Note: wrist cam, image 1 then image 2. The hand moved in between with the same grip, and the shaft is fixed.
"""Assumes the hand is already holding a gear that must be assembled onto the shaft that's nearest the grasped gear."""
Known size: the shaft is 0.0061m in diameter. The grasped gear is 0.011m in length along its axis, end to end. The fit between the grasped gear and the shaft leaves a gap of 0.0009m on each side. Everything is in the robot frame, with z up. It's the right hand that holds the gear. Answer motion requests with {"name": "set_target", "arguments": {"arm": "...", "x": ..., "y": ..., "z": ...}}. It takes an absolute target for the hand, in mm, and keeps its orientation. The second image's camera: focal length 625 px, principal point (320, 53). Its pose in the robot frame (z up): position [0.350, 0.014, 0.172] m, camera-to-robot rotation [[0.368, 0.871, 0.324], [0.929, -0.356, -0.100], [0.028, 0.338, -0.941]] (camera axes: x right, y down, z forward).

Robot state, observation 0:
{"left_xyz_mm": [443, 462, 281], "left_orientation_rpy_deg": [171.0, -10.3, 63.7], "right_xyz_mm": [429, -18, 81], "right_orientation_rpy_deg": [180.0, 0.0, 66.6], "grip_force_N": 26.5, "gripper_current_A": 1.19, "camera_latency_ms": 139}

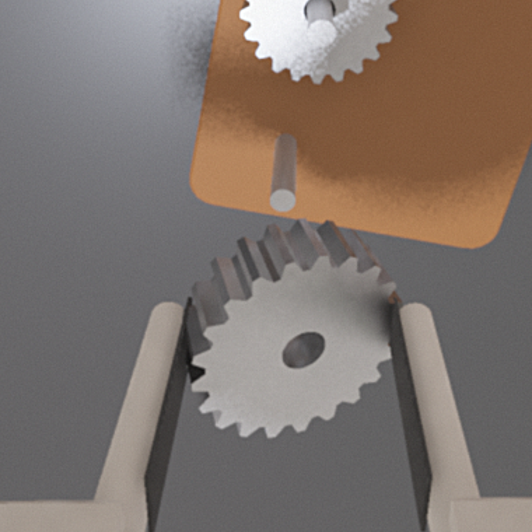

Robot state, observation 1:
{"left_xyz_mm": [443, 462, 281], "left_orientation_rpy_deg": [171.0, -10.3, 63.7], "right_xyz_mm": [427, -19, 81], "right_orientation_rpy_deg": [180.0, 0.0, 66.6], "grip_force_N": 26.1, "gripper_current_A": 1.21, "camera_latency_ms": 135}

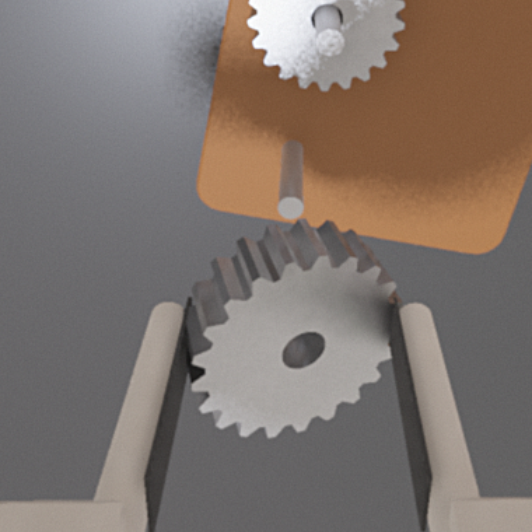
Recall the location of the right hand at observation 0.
[429, -18, 81]

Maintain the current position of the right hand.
{"name": "set_target", "arguments": {"arm": "right", "x": 427, "y": -19, "z": 81}}
